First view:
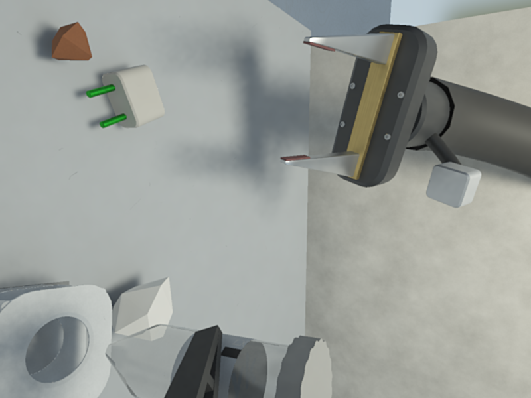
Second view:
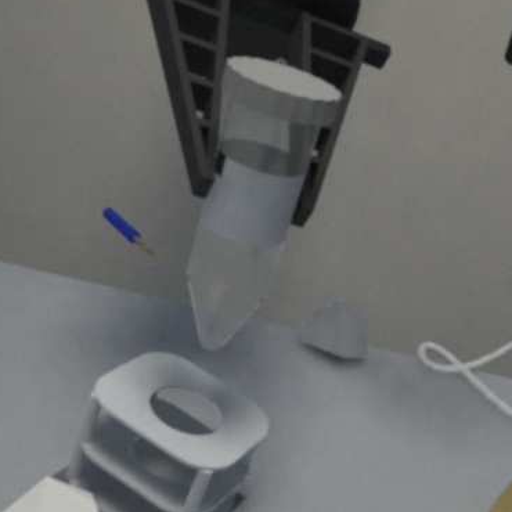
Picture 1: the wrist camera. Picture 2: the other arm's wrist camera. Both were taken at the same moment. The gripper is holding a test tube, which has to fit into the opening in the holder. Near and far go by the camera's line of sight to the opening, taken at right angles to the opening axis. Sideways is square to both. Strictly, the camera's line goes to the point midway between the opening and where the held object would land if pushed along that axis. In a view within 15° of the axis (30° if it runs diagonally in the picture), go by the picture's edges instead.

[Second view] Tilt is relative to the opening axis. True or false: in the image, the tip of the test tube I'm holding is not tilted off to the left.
True
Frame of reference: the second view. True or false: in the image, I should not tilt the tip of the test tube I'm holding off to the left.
False
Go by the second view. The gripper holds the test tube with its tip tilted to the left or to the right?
The tip is tilted to the right.
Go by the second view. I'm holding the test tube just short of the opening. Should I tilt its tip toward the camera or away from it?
Toward the camera.
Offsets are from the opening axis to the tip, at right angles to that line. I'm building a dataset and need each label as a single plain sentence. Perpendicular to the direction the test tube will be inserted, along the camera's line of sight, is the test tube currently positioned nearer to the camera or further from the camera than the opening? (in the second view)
It is positioned nearer to the camera.
